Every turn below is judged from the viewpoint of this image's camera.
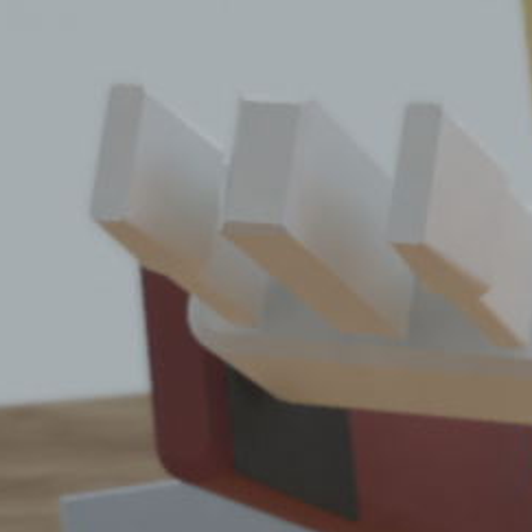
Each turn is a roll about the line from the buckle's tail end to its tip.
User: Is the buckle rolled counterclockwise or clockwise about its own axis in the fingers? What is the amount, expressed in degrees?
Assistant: 14 deg clockwise

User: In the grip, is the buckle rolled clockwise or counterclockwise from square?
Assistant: Clockwise
